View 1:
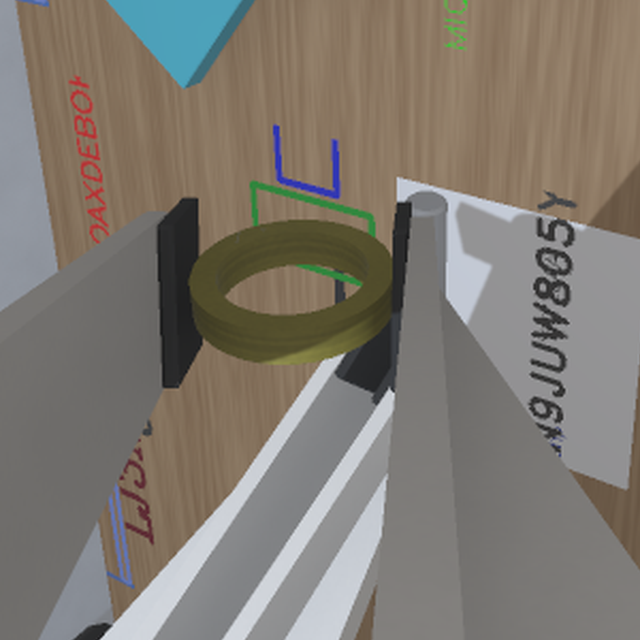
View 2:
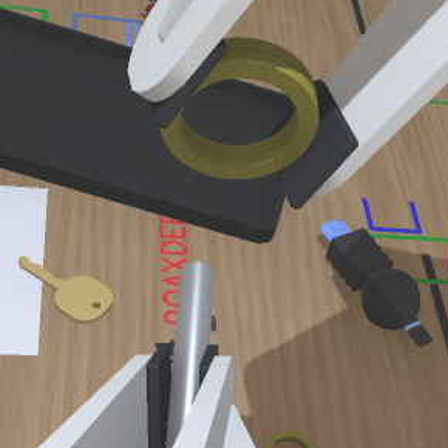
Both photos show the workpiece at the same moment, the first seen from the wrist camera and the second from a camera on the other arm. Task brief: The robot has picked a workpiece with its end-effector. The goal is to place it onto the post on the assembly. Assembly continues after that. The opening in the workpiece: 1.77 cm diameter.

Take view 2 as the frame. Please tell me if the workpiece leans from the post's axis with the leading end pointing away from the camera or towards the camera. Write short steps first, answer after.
Leading end at [239, 125]
10 mm back along its center line: [236, 79]
If it were straight, that would be at [242, 75]
The difference has a component of 3.4 px away from the camera
At about 4.86 px/mm, that's 3.4 / 4.86 = 0.7 mm
Its tail end leans asin(0.7 / 10) = 4° that way, so its leading end points towards the camera
So: Towards
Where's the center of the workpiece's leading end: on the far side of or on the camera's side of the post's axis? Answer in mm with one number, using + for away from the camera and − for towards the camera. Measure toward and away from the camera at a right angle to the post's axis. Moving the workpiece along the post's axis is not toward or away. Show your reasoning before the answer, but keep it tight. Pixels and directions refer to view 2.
View 2: leading end at [239, 125], post at [197, 268]
View 1: leading end at [295, 305], post at [426, 200]
Let g be the gap along the axis, d the offset away from view 2's camera, and s the offset to the right in view 2
s ≈ 5.4 mm
In view 2 it looks 21.5 mm out along the axis: 0.84 g - 0.54 d + 0.01 s = 21.5
In view 1 it looks -12.5 mm out along the axis: 0.82 g + 0.46 d - 0.35 s = -12.5
Solving: g = 5.0 mm, d = -32.0 mm
So: -32.0
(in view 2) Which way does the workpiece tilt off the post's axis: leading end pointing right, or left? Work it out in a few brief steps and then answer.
Leading end at [239, 125]
10 mm back along its center line: [236, 79]
If it were straight, that would be at [242, 75]
The difference has a component of 5.0 px left
At about 6.5 px/mm, that's 5.0 / 6.5 = 0.8 mm
Its tail end leans asin(0.8 / 10) = 5° that way, so its leading end points right
So: Right
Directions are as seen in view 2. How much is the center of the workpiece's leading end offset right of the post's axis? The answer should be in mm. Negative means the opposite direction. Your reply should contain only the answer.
+5.4
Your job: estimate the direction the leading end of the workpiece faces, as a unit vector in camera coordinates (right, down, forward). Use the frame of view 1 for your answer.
[0.00, 0.86, 0.50]
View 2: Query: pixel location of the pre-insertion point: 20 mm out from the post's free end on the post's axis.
[204, 179]
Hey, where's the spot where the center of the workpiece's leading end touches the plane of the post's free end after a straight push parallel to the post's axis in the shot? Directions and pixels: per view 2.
[238, 151]
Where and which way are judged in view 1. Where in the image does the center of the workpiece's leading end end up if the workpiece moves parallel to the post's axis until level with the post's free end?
[297, 336]
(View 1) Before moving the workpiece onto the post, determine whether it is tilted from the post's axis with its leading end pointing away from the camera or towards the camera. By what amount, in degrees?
6° towards
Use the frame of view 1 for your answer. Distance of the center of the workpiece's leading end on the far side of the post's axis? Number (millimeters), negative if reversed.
-27.6
